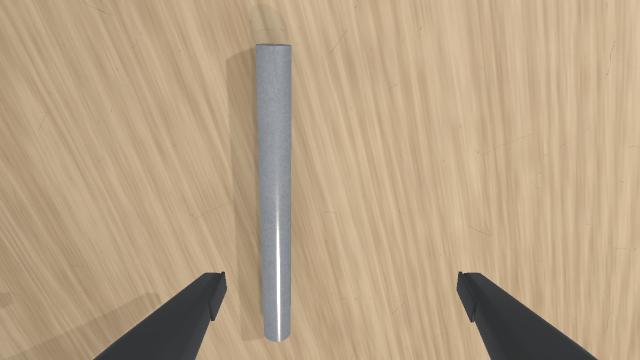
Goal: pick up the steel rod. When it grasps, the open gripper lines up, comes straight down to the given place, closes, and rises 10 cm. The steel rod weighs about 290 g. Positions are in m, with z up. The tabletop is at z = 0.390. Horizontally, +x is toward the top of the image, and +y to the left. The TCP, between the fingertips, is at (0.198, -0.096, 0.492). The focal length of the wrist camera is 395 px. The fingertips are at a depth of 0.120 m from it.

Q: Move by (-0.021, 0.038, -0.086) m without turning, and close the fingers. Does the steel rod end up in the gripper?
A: No

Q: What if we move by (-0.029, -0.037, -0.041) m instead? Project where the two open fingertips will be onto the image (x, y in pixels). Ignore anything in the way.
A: (341, 280) and (509, 280)

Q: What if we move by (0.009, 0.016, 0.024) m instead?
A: (133, 306) and (423, 307)
